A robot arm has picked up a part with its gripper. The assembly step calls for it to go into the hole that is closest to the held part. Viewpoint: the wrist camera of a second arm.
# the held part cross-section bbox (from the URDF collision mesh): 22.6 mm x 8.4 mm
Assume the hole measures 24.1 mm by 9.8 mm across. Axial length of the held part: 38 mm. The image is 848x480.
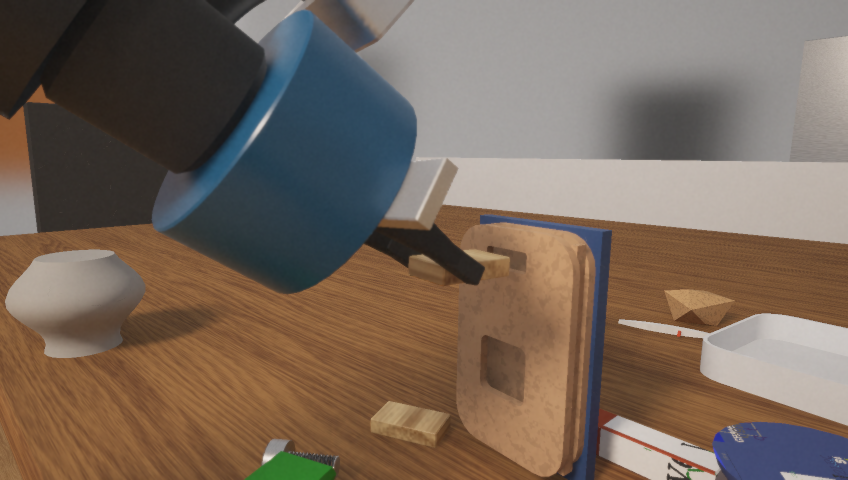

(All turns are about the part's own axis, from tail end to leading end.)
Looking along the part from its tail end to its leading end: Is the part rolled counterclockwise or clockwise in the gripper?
clockwise

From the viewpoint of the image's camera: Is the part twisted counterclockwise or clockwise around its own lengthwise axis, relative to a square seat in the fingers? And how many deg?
5° clockwise

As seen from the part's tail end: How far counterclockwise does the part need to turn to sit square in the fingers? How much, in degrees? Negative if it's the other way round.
5

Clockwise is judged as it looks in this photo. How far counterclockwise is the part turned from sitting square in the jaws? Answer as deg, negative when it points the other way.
-5
